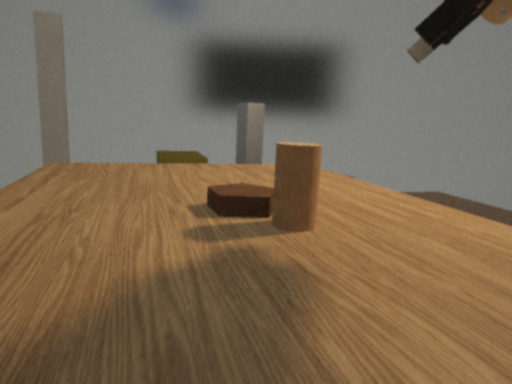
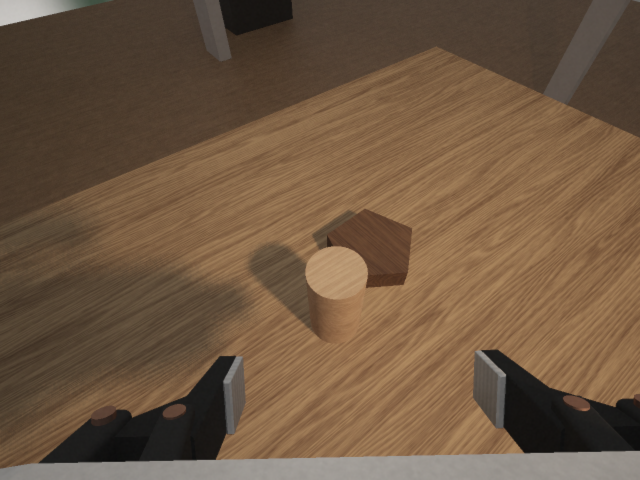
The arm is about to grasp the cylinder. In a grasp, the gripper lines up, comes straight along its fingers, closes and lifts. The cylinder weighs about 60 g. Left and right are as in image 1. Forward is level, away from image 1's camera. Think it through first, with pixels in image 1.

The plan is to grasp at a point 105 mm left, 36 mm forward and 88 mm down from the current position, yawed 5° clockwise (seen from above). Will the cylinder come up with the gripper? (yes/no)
Open fingertips: [260, 153] and [287, 148]
Their height above the table: 68 mm
Way in: clear.
The fingers overlap it by 19 mm from their tips.
Width at the pads: 37 mm
Once gripped, the pads press on it about 25° from head-on.
Weight: about 60 g
Center of mass: [296, 185]
The pads can hold that.
Answer: yes
